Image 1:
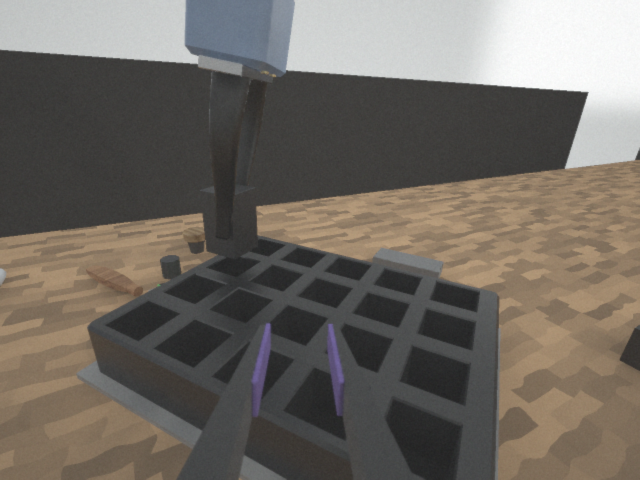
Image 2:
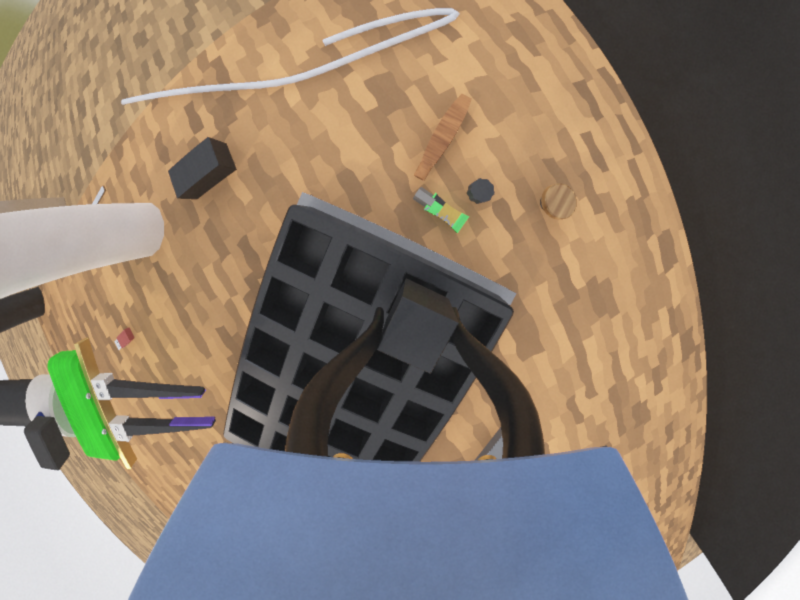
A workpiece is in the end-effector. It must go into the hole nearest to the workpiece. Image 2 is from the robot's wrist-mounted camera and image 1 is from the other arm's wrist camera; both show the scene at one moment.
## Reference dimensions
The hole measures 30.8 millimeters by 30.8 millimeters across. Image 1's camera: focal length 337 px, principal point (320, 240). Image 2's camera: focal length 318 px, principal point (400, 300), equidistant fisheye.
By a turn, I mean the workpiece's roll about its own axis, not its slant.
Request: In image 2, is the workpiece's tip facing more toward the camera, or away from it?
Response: Away

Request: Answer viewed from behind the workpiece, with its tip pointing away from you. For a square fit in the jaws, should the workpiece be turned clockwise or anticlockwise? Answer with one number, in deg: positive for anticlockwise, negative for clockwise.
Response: +26

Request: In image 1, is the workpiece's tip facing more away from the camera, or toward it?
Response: Away

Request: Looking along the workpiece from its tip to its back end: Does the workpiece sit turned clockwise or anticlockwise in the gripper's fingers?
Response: Anticlockwise

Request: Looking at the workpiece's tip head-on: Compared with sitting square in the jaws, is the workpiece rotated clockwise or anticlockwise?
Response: Anticlockwise
